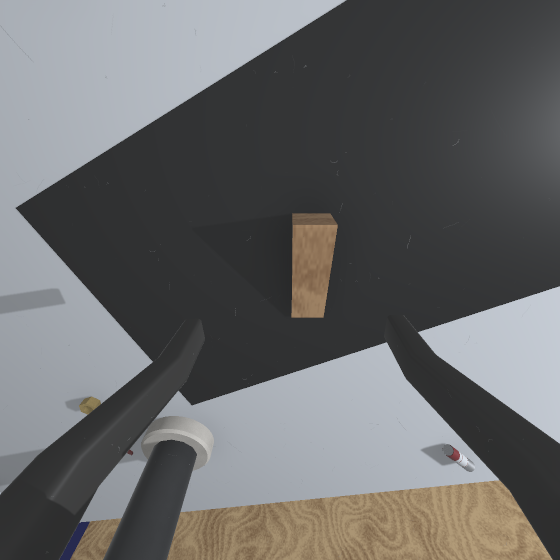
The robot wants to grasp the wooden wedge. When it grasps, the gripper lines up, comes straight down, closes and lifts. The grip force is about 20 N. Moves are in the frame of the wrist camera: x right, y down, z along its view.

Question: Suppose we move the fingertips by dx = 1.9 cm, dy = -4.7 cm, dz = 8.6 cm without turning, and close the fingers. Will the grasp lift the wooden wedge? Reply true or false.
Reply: true
